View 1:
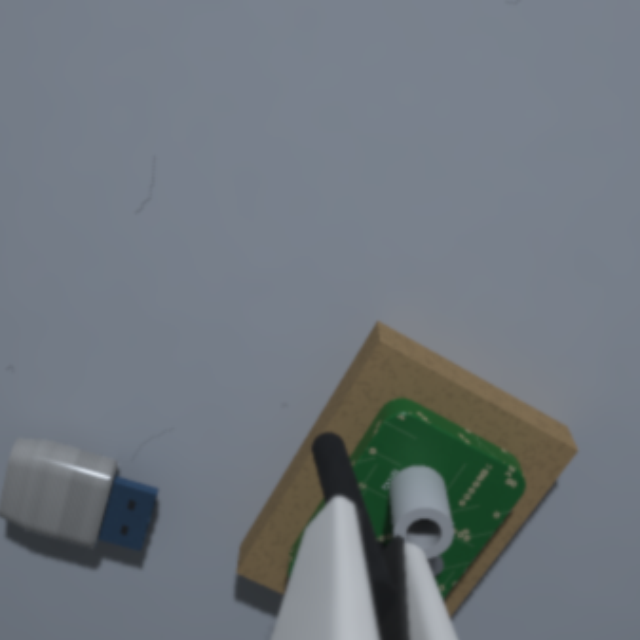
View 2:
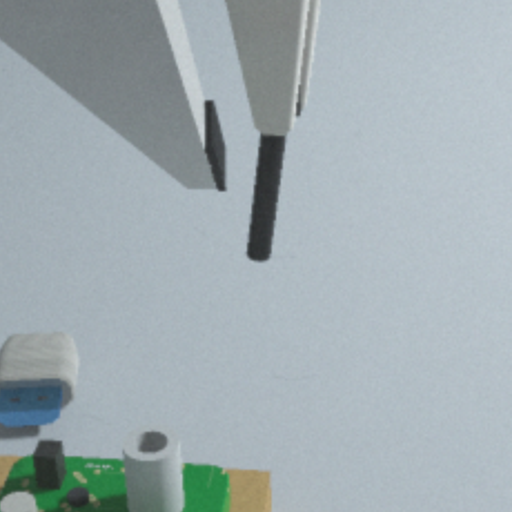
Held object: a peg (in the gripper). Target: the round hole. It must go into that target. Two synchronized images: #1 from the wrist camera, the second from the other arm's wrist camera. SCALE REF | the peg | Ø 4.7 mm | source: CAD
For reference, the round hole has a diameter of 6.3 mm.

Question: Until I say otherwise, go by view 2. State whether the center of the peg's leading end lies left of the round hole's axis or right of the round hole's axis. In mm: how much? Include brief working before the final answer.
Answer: Leading end at (258, 255), round hole at (150, 442)
Gap along the axis ≈ 23.8 mm
Pushed straight in, it lands at (260, 356)
Its miss has a component of 113.5 px right
Scale that way ≈ 5.21 px/mm
Offset = 113.5 / 5.21 = 21.8 mm
Final answer: 21.8 mm right
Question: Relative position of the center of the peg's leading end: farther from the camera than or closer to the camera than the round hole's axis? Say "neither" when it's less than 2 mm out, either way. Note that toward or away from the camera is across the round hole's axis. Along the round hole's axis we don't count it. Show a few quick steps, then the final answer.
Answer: View 2: leading end at (258, 255), round hole at (150, 442)
View 1: leading end at (328, 447), round hole at (423, 533)
Let g be the gap along the axis, d the offset away from view 2's camera, and s the offset to the right in view 2
s ≈ 21.8 mm
In view 2 it looks 33.3 mm out along the axis: 0.77 g + 0.63 d - 0.04 s = 33.3
In view 1 it looks -11.4 mm across the axis (right is positive): -0.88 d + 0.48 s = -11.4
Solving: g = 24.1 mm, d = 24.8 mm
Final answer: farther
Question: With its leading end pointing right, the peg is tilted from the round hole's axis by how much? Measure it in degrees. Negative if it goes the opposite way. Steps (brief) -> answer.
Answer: Leading end at (258, 255)
20 mm back along its center line: (269, 164)
If it were straight, that would be at (256, 160)
The difference has a component of 12.5 px right
At about 5.49 px/mm, that's 12.5 / 5.49 = 2.3 mm
Its tail end leans asin(2.3 / 20) = 7° that way, so its leading end points left
Final answer: -7
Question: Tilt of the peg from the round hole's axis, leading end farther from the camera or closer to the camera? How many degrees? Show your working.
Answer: If it were straight, the peg would be seen about 59° from end-on
It's seen about 55° from end-on
Its tail end leans 59 - 55 = 4° closer to the camera, so its leading end points farther from the camera
Final answer: 4° farther
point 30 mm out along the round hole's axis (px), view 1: (439, 638)
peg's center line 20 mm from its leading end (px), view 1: (346, 509)
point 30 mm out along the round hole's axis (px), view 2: (139, 304)
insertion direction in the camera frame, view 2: [0.00, 0.85, 0.53]
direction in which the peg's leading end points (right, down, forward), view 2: [-0.12, 0.80, 0.59]
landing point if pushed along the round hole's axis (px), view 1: (328, 379)
